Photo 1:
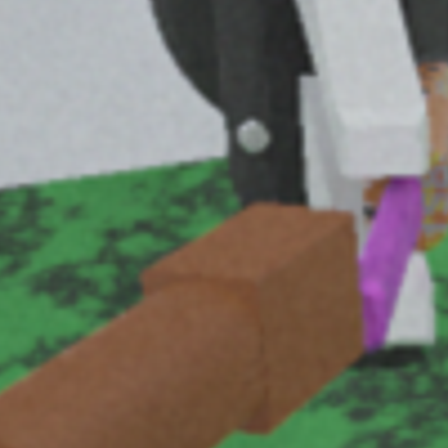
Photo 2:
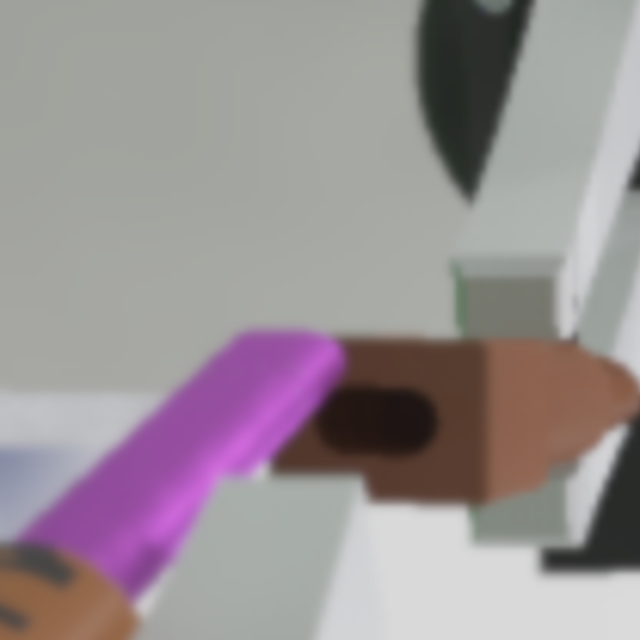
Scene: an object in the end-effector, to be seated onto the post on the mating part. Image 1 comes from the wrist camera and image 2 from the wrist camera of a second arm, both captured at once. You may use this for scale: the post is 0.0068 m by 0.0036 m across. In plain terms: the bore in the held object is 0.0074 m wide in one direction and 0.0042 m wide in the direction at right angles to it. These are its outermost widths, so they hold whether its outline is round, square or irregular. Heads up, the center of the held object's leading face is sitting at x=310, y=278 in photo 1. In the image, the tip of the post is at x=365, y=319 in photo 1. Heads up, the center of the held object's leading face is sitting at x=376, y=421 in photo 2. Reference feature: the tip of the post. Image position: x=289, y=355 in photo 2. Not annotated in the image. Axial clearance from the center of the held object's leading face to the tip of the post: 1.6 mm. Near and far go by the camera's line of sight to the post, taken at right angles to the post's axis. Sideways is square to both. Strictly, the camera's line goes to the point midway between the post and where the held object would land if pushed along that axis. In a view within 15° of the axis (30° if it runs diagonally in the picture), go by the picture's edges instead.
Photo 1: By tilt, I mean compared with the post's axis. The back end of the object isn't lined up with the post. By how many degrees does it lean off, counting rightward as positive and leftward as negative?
-15°

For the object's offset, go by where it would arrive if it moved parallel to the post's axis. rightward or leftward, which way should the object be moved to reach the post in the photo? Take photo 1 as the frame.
rightward

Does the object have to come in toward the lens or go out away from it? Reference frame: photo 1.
out

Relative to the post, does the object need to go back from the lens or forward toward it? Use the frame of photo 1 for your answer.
Back from the lens, 2.1 mm.

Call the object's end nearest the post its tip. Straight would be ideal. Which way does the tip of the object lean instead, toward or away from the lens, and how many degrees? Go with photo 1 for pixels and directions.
Toward the lens, 8°

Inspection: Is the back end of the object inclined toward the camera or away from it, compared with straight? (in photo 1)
The back end is inclined 8° away from the camera.
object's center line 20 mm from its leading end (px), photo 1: x=204, y=356
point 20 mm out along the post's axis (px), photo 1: x=338, y=400
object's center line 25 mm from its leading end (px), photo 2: x=468, y=409
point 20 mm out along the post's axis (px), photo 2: x=379, y=265
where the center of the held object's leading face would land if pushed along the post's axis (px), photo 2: x=369, y=430
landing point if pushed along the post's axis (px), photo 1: x=313, y=273

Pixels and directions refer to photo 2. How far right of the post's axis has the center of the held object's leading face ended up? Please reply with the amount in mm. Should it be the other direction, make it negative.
4.2

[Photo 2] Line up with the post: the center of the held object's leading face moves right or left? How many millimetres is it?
4.2 mm left

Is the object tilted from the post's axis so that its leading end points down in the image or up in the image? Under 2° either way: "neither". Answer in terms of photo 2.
up
